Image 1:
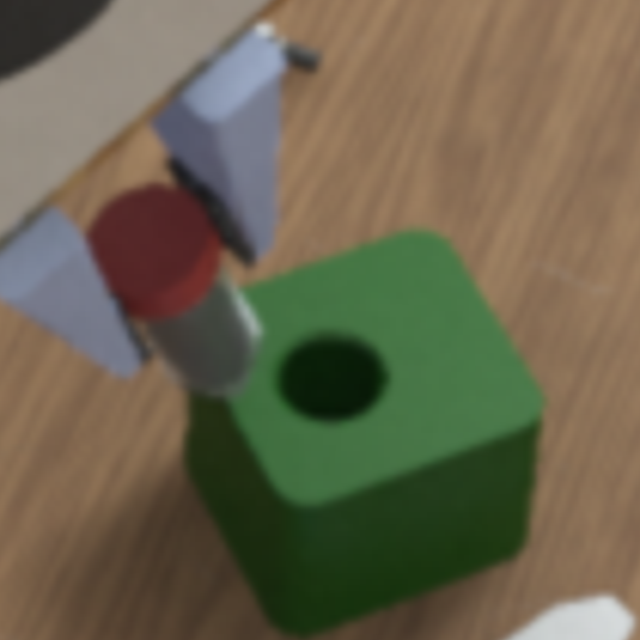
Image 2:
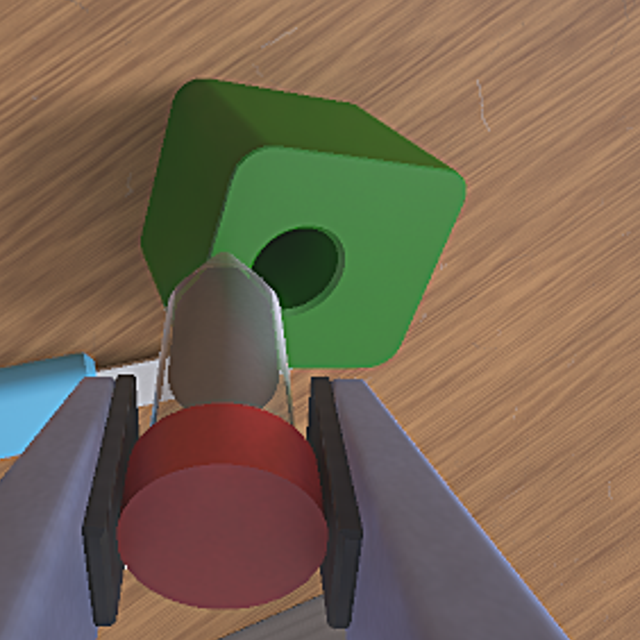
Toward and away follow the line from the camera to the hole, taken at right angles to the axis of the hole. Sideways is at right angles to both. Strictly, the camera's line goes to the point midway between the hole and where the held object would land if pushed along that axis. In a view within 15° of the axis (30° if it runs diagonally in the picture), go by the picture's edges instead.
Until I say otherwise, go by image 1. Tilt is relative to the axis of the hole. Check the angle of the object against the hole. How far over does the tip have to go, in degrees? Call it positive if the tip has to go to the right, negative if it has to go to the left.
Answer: -15.9°
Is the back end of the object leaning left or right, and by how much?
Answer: Left, 15.9°
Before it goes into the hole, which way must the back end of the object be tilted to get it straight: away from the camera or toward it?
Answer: The back end must be tilted 10.2° away from the camera.
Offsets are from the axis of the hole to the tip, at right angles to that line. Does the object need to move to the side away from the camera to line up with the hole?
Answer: Yes
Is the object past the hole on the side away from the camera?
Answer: No
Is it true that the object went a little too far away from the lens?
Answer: No
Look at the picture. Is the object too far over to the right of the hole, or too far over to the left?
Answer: left
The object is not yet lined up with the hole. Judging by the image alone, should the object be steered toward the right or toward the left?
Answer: Toward the right
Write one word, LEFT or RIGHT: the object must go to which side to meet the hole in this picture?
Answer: RIGHT
